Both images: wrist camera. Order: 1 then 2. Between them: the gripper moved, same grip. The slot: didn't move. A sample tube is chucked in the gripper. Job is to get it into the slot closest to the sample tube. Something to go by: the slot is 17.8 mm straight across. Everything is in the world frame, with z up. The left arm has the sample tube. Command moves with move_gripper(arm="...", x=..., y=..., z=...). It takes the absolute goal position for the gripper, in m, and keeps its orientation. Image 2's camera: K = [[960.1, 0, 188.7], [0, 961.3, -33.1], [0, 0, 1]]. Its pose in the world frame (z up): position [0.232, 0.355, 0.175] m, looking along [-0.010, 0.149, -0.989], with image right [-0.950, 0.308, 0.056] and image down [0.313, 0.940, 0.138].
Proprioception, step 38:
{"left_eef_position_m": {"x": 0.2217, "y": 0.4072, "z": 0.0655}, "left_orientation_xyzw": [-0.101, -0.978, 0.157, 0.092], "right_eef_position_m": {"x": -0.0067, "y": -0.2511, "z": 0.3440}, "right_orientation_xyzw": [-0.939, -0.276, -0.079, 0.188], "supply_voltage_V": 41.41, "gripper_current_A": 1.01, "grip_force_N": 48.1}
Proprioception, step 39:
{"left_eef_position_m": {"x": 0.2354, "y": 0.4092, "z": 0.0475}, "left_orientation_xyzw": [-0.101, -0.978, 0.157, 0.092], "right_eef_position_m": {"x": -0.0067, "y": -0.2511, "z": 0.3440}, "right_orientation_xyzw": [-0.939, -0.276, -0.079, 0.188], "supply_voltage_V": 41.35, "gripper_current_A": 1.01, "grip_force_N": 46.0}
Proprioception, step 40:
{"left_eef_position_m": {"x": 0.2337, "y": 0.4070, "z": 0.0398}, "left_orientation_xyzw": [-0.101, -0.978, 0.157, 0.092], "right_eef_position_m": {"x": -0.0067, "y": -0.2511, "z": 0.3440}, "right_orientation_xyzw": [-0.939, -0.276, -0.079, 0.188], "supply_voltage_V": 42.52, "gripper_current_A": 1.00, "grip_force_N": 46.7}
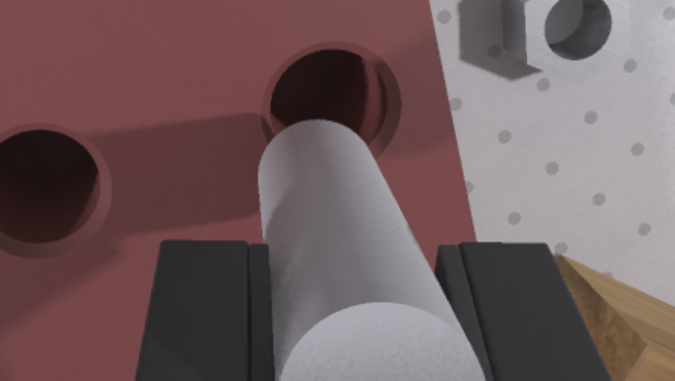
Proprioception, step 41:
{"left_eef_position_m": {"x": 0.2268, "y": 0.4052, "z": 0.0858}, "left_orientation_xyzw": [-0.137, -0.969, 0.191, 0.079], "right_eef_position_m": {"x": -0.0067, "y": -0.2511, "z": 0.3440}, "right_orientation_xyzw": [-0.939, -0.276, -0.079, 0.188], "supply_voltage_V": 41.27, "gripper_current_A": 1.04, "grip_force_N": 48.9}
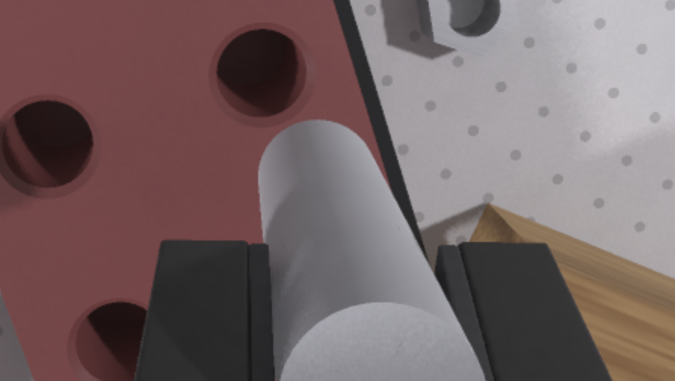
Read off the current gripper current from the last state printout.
1.04 A
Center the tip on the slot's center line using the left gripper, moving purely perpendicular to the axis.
move_gripper(arm="left", x=0.2270, y=0.4050, z=0.0858)
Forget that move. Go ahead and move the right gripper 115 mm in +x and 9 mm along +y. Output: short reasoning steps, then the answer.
Now at {"x": -0.0067, "y": -0.2511, "z": 0.3440}
Move by {"x": 0.1150, "y": 0.0090, "z": 0.0000}
x: -0.0067 + 0.1150 = 0.1083
y: -0.2511 + 0.0090 = -0.2421
z: 0.3440 + 0.0000 = 0.3440
So: move_gripper(arm="right", x=0.1083, y=-0.2421, z=0.3440)
